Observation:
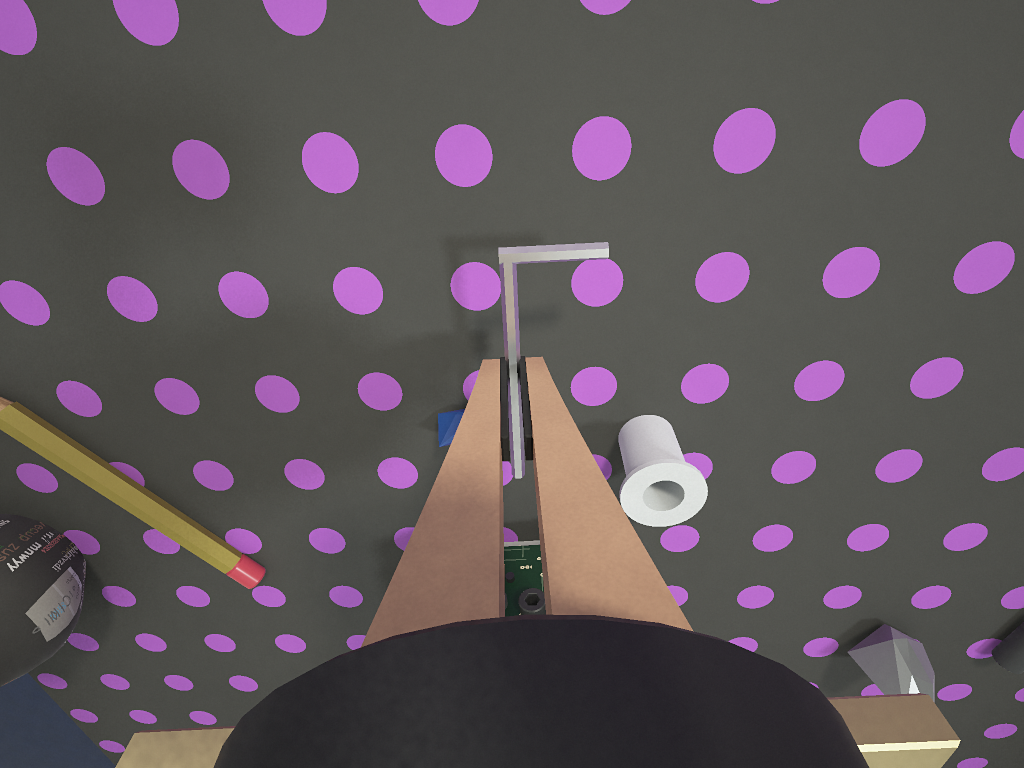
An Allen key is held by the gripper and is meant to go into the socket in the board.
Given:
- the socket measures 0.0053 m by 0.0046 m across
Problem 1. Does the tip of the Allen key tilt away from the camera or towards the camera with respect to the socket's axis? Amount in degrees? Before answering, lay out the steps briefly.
If it were straight, the Allen key would be seen about 49° from end-on
It's seen about 49° from end-on
Its rear end leans 49 - 49 = 0°
Answer: 0°
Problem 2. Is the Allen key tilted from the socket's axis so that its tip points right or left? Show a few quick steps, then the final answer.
Tip at x=518, y=474
50 mm back along its center line: x=511, y=339
If it were straight, that would be at x=499, y=340
The difference has a component of 12.6 px right
At about 3.53 px/mm, that's 12.6 / 3.53 = 3.6 mm
Its rear end leans asin(3.6 / 50) = 4° that way, so its tip points left
Answer: Left
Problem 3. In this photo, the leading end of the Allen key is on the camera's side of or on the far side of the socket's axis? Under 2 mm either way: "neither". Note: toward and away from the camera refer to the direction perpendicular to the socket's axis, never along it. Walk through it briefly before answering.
Tip at x=518, y=474, socket at x=532, y=599
Gap along the axis ≈ 43.9 mm
Pushed straight in, it lands at x=531, y=563
Its miss has a component of 35.0 px away from the camera
Scale that way ≈ 2.31 px/mm
Offset = 35.0 / 2.31 = 15.2 mm
Answer: Far side
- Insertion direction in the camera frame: [0.12, 0.85, 0.51]
